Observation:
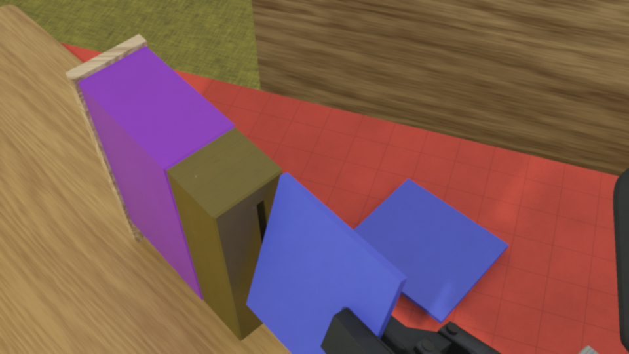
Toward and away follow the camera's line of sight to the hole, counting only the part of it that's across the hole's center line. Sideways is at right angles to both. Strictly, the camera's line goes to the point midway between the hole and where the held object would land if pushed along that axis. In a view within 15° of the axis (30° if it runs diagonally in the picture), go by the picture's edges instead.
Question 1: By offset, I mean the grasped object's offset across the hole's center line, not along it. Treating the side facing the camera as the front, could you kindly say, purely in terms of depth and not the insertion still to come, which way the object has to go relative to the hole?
Toward the back
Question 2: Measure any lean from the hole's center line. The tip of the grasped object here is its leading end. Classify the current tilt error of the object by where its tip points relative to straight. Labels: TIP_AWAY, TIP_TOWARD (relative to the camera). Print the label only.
TIP_AWAY
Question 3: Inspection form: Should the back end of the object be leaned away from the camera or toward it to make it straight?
The back end should be leaned 3° away from the camera.
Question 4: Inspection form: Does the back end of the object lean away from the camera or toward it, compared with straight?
The back end leans 3° toward the camera.
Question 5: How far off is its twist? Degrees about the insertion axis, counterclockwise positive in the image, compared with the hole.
-22
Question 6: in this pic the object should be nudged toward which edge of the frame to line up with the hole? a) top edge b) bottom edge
b
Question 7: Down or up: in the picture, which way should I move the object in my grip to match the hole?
down
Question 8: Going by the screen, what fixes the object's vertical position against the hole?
Bring it lower
